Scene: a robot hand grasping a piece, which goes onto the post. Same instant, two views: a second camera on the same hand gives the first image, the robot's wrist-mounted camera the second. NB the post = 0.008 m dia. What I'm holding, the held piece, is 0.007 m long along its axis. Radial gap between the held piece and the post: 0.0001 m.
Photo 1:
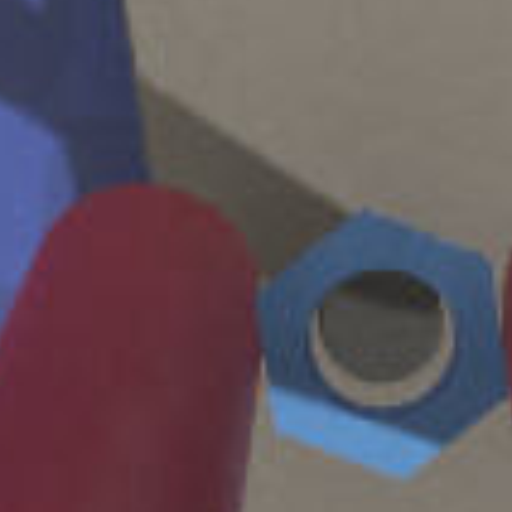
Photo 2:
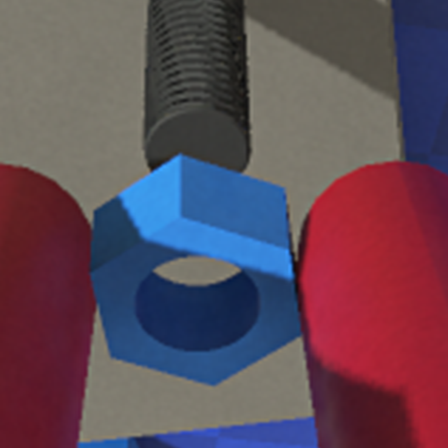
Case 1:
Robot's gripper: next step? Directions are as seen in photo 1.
It's lined up and straight, so push it straight on.
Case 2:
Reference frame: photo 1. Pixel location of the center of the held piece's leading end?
(382, 335)
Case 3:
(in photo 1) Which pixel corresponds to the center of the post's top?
(381, 323)
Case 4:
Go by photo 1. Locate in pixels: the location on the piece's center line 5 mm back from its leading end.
(382, 342)
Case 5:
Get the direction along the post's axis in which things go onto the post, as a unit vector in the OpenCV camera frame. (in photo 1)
[-0.03, -0.07, 1.00]
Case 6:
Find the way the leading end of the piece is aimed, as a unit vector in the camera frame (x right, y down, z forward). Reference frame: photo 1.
[-0.03, -0.07, 1.00]
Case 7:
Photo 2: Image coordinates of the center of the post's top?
(197, 152)
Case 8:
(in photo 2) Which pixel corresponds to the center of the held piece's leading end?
(197, 239)
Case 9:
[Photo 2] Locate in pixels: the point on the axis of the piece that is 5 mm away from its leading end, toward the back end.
(197, 287)
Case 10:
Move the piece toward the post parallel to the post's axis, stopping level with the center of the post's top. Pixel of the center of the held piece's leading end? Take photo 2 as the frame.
(196, 152)
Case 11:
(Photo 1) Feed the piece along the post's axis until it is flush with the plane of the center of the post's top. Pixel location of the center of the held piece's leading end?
(382, 323)
